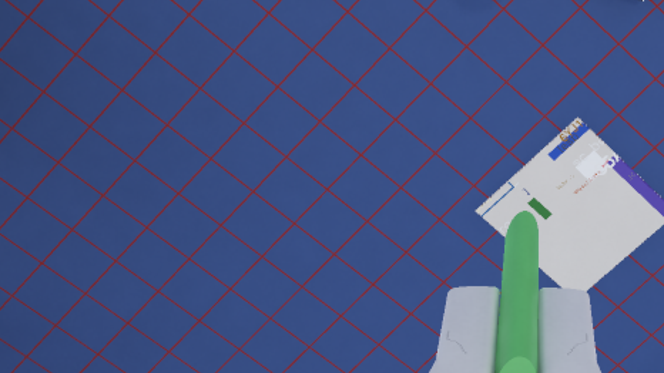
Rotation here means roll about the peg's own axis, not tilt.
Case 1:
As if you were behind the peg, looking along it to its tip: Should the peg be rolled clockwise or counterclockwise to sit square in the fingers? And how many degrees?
6° counterclockwise
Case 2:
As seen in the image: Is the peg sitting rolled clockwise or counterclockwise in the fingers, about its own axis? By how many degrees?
6° clockwise
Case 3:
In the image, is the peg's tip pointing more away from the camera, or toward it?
Away
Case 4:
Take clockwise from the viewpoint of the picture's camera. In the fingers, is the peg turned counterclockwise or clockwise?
Clockwise
